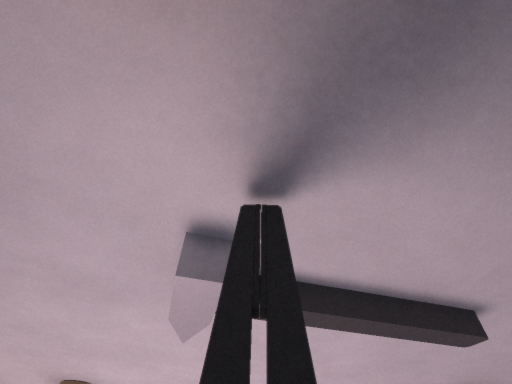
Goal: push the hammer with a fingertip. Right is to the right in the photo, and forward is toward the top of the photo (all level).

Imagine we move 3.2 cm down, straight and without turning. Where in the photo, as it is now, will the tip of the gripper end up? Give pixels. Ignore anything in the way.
[261, 157]

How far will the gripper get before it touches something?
About 0.7 cm
